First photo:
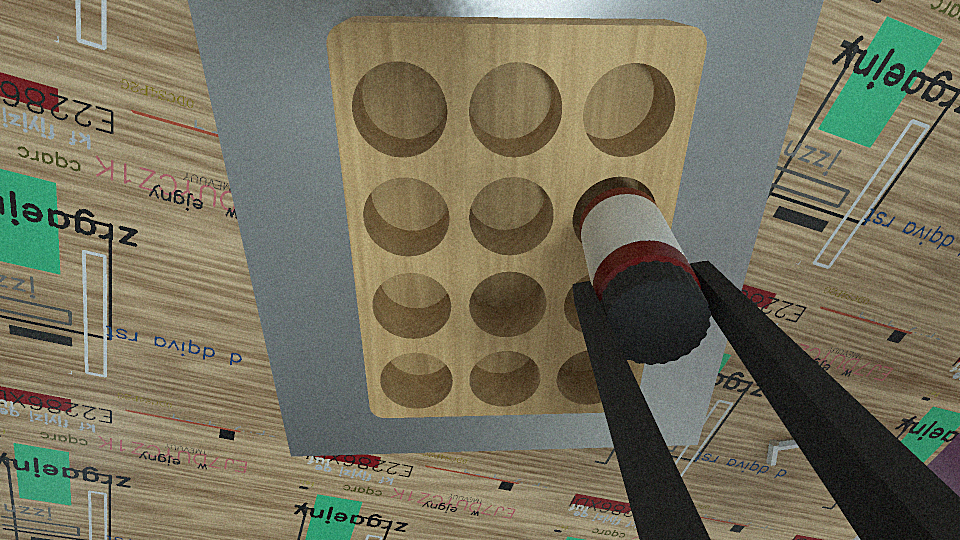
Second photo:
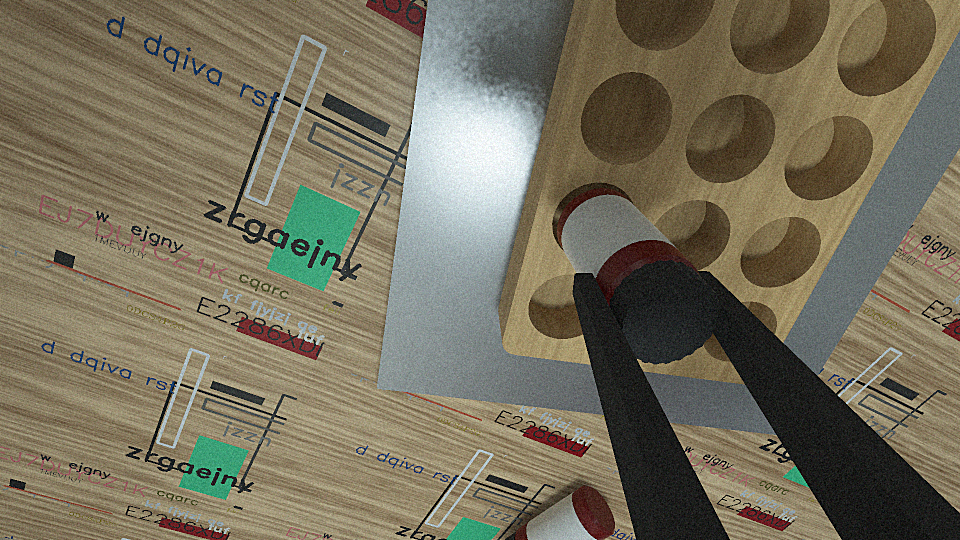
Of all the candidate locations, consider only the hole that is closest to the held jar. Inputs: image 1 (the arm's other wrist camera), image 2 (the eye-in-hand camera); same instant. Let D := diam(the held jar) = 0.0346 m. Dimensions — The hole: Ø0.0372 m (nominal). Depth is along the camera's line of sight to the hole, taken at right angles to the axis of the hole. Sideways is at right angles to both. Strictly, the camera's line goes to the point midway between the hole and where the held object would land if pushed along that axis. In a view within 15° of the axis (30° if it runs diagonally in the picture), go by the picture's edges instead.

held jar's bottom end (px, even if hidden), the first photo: (619, 223)
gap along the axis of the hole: 4.5 mm
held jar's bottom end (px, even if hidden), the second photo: (594, 224)
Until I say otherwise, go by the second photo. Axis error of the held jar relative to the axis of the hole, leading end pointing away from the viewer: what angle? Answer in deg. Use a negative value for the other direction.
-3
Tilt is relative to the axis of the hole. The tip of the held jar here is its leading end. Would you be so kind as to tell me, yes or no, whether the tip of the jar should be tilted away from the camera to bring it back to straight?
Yes
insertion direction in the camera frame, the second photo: [-0.05, -0.49, 0.87]
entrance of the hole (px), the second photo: (593, 222)
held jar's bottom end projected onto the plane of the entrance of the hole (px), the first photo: (616, 219)
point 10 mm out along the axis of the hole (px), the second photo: (599, 232)
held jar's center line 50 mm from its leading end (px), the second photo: (639, 282)
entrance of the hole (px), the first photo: (614, 216)
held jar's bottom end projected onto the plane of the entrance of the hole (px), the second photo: (592, 219)
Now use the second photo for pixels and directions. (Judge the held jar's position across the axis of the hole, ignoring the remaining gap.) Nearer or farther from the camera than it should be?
nearer
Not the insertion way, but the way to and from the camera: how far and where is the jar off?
1.5 mm too close to the camera
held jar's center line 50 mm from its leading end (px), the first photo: (641, 282)
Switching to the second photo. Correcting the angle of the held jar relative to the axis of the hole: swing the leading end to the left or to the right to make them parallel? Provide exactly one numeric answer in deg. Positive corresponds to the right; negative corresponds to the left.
5
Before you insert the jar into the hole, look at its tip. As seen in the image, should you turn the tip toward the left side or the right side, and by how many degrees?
The right side, 5 degrees
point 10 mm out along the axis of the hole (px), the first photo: (620, 226)
